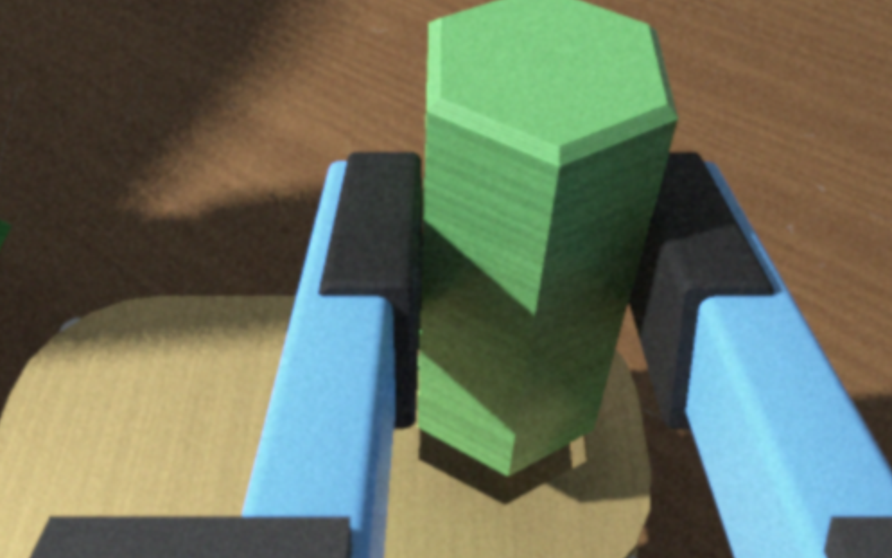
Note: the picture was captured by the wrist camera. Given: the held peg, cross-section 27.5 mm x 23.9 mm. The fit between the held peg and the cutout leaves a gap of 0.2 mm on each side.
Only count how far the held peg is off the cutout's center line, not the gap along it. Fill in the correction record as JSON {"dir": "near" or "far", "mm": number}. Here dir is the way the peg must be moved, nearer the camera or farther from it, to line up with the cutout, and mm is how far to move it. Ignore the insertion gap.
{"dir": "far", "mm": 1.2}

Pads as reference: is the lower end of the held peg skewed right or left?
left

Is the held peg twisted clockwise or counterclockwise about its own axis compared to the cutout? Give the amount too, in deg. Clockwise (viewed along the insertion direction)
0°

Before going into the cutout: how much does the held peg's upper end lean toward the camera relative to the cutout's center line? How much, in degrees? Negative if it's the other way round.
2

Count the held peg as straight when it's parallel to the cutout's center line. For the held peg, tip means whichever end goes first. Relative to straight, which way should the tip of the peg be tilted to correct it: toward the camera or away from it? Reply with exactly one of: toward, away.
toward

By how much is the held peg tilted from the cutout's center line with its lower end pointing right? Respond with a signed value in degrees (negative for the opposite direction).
-2

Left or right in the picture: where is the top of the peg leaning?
Right
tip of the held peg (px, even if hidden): (503, 389)
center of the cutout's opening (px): (501, 416)
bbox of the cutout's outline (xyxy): [418, 344, 586, 499]
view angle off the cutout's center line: 33°
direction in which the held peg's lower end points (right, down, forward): [-0.04, 0.72, 0.70]
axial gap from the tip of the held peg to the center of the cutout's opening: 8.9 mm
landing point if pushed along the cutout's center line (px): (501, 424)
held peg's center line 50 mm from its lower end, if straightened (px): (520, 118)
